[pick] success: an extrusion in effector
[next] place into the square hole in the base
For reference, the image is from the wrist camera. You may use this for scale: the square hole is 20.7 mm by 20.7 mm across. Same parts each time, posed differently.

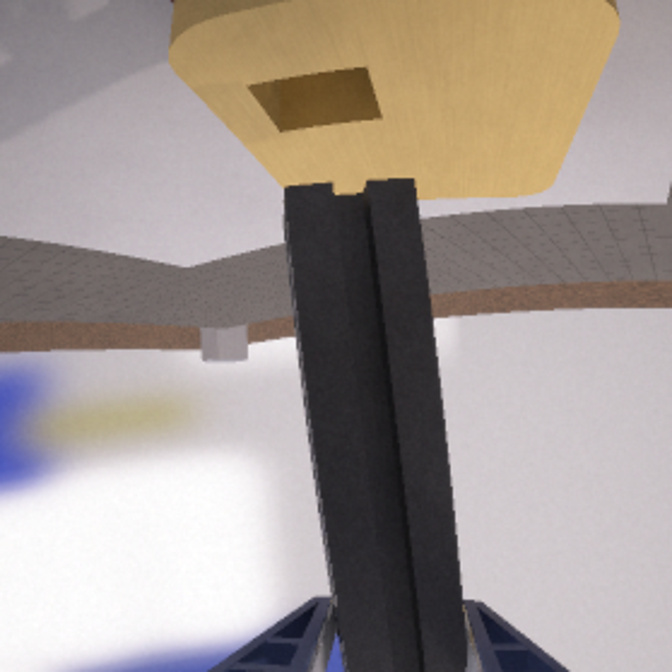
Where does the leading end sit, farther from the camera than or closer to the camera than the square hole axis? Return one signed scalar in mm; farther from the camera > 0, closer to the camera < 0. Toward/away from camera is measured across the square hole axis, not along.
-4.5
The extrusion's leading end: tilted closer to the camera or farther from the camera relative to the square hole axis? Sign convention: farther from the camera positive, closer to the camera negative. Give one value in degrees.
1
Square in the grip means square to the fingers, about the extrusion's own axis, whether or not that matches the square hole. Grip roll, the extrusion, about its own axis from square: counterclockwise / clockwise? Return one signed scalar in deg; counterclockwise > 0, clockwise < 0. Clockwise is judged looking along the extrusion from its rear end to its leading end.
-11
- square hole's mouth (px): (318, 101)
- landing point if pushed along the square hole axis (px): (340, 89)

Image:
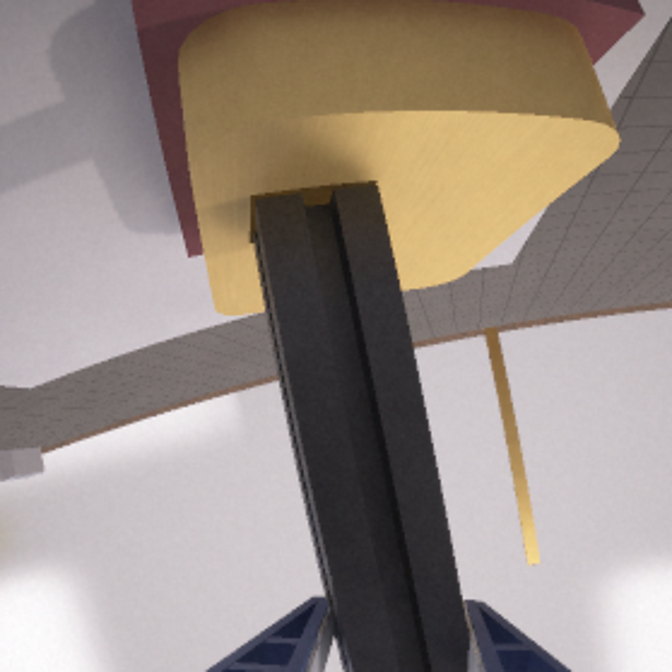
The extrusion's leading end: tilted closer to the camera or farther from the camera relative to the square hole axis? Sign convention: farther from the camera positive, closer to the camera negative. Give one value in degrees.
0
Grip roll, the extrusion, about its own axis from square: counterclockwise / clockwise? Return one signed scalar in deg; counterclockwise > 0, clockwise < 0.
-15
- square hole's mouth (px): (308, 212)
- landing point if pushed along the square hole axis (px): (310, 212)

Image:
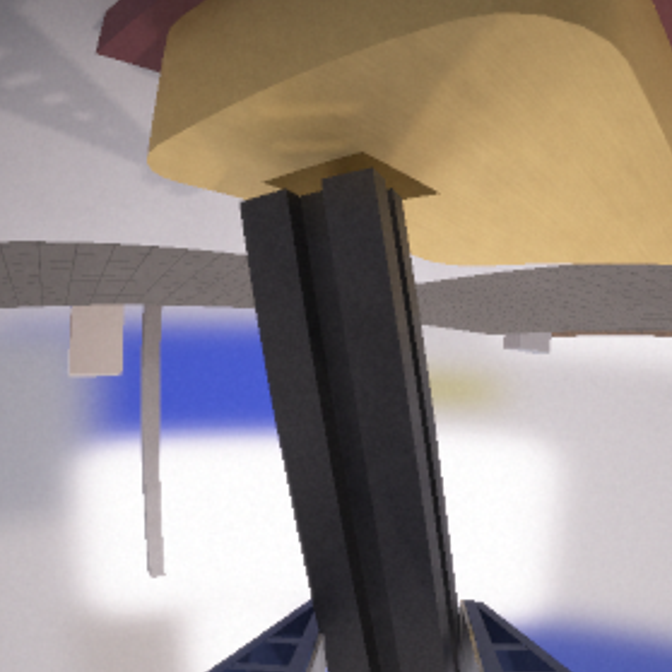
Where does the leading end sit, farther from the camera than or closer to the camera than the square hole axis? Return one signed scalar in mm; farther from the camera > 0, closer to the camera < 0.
-3.8
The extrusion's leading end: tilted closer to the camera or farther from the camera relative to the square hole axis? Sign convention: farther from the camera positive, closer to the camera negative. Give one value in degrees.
-3
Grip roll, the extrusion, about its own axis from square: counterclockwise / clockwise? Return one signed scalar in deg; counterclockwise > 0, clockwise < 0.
11
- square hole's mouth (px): (352, 185)
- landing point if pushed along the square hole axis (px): (327, 176)

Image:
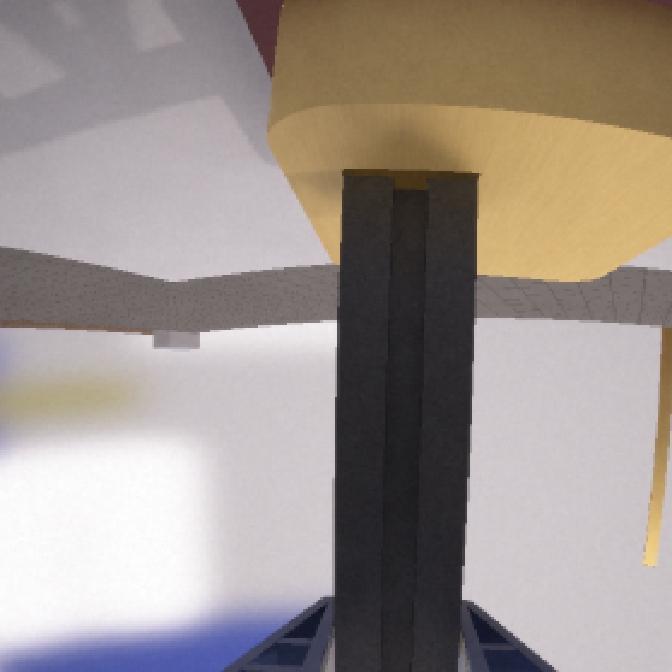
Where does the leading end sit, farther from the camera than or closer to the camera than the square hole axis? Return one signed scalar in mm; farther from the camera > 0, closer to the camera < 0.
0.0
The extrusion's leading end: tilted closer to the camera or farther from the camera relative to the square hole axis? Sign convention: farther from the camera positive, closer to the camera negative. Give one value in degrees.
0
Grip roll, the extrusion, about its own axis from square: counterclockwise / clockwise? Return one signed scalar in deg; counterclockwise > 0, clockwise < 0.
0
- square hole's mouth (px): (410, 192)
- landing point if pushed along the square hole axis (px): (410, 192)
